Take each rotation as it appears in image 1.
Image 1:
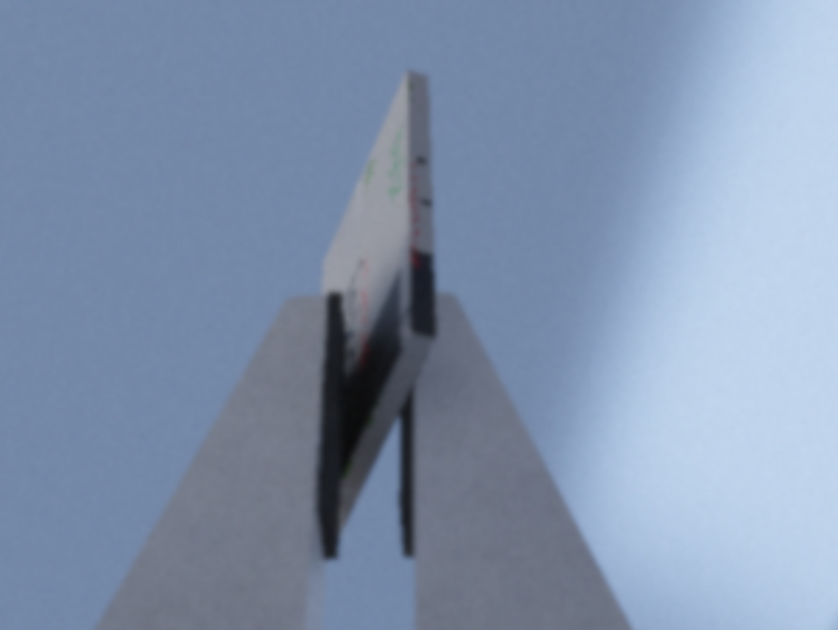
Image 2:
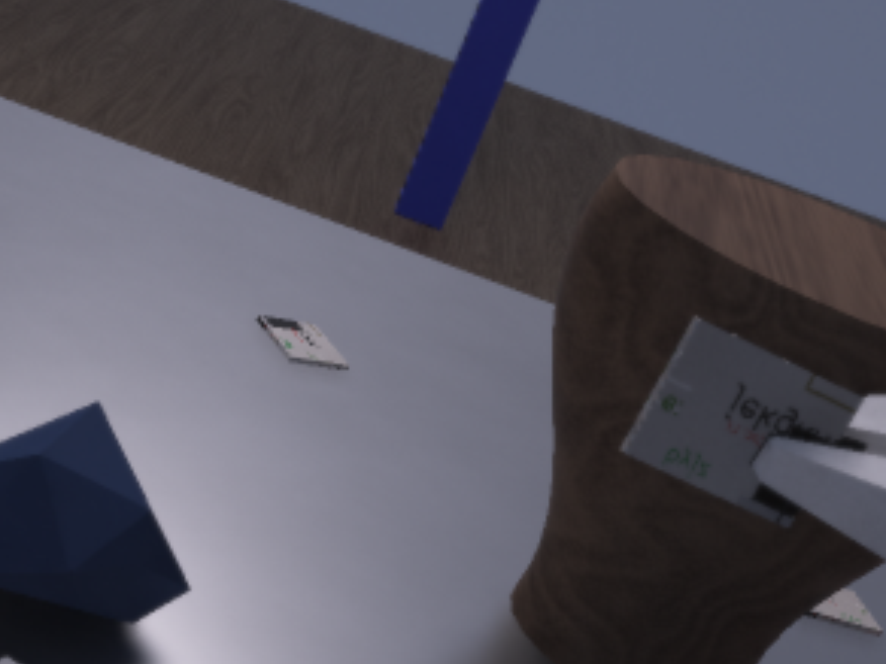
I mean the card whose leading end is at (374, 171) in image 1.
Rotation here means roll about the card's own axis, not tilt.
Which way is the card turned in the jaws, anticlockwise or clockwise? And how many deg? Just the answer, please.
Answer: 22° clockwise
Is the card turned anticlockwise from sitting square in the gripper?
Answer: No
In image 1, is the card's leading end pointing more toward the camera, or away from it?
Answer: Away
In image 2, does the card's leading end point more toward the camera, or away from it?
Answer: Toward
